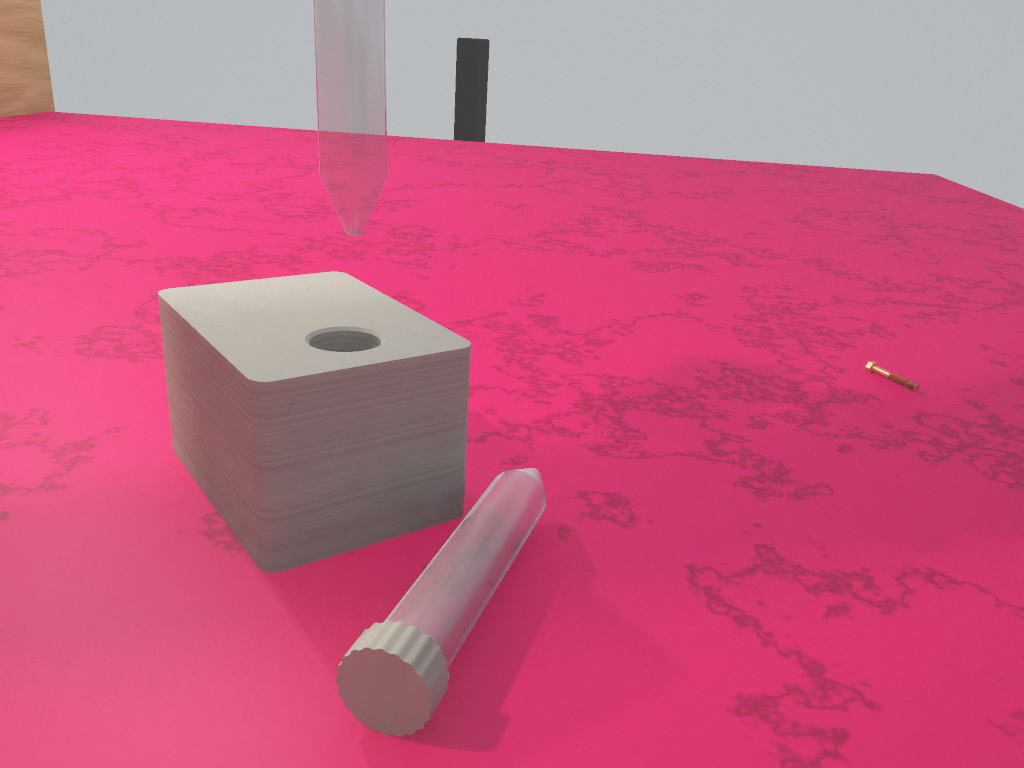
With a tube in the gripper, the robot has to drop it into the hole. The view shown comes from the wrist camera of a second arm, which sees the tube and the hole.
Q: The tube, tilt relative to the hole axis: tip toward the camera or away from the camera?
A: Toward

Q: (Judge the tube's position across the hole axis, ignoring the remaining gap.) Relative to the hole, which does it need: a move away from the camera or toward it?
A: away

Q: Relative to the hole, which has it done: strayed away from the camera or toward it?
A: toward

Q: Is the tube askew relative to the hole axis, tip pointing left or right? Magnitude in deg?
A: Right, 1 degree

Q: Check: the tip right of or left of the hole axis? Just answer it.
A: Right

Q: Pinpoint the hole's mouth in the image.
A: [345, 338]

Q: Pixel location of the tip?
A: [355, 234]

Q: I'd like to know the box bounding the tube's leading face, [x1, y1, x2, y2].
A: [346, 232, 363, 235]

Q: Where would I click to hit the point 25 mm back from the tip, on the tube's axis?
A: [352, 130]

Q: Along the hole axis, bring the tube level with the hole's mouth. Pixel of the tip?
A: [356, 342]
